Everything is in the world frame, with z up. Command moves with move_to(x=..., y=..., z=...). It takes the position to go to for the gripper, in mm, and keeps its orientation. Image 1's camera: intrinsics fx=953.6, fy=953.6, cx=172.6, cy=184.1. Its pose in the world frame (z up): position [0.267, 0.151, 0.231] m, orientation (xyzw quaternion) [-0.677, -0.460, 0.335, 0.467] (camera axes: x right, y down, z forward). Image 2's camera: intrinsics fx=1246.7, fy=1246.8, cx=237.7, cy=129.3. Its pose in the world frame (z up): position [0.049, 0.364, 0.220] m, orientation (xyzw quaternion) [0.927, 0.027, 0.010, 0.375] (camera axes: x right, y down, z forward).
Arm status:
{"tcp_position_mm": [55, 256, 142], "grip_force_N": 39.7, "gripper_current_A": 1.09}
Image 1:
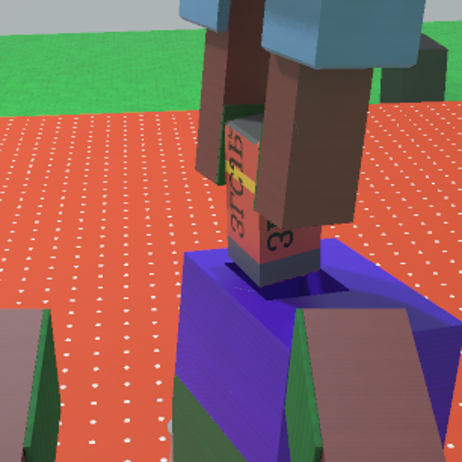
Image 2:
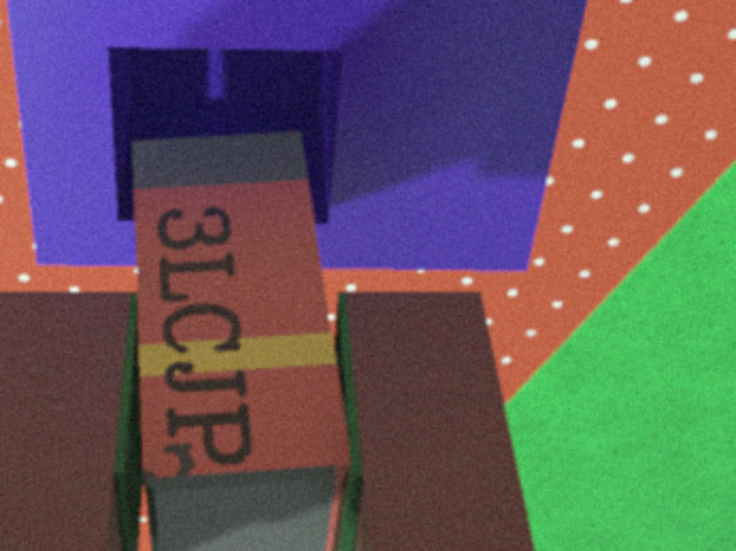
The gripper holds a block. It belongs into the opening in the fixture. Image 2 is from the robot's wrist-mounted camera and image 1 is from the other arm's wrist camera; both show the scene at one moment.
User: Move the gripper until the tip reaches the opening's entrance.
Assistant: move_to(x=56, y=260, z=138)
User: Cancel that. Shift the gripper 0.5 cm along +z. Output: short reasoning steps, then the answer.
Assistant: Now at [55, 256, 142]
Move by [0, 0, 5]
x: 55 + 0 = 55
y: 256 + 0 = 256
z: 142 + 5 = 147
Final answer: move_to(x=55, y=256, z=147)
